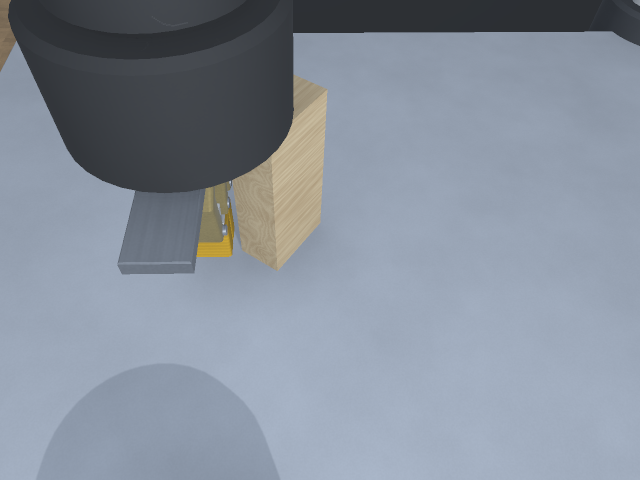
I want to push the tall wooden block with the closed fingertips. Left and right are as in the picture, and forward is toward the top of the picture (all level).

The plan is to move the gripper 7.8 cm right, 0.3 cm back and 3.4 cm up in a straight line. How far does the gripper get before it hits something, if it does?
About 0.1 cm
